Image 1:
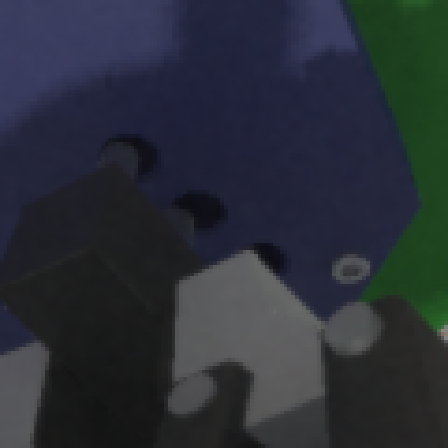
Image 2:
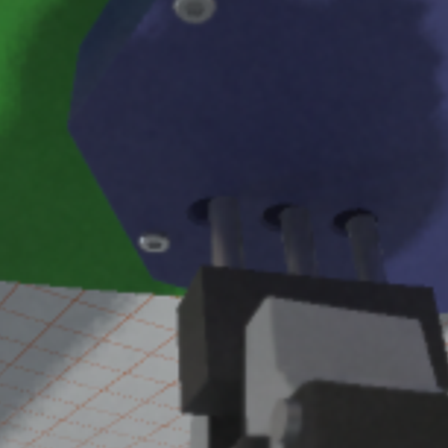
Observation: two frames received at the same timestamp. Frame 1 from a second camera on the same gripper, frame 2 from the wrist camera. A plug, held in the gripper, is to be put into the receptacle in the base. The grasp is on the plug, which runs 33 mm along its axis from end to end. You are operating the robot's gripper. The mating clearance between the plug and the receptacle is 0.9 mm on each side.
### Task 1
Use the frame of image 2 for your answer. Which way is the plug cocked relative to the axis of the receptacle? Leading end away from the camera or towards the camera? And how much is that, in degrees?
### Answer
towards, 2 degrees
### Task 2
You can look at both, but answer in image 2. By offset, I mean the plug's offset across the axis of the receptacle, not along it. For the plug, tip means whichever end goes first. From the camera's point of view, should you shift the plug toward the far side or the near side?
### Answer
The far side
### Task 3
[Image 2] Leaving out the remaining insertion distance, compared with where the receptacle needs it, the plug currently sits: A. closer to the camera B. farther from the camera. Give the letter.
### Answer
A
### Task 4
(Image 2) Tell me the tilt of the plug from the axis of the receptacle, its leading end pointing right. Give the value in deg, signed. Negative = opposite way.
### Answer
-2
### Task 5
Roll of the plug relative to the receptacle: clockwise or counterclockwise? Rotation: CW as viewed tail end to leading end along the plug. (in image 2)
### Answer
clockwise
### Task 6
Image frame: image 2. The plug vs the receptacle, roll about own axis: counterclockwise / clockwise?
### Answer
clockwise
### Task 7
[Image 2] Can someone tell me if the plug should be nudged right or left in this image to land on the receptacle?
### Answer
It should be nudged left.
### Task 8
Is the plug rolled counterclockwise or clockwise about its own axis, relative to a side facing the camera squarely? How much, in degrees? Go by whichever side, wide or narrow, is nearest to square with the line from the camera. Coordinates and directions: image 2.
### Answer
clockwise, 26 degrees
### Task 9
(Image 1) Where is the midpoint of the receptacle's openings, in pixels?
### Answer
[196, 214]
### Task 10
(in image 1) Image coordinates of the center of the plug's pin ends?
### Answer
[175, 221]
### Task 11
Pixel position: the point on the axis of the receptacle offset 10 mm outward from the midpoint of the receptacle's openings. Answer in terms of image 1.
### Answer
[193, 259]
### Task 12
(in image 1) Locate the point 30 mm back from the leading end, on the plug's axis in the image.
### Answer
[154, 367]
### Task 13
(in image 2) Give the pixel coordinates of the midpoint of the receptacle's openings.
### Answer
[283, 218]
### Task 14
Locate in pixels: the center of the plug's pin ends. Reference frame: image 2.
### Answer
[294, 214]
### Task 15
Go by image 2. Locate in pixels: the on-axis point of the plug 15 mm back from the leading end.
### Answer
[306, 294]
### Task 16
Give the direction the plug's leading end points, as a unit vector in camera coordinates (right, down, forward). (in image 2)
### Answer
[-0.07, -0.73, 0.68]
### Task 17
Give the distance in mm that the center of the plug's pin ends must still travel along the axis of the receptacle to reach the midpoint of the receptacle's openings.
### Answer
1 mm
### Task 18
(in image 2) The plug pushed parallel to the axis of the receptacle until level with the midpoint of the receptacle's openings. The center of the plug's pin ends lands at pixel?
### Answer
[294, 210]
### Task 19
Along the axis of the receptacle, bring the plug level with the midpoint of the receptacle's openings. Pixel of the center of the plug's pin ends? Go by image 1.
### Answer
[176, 218]
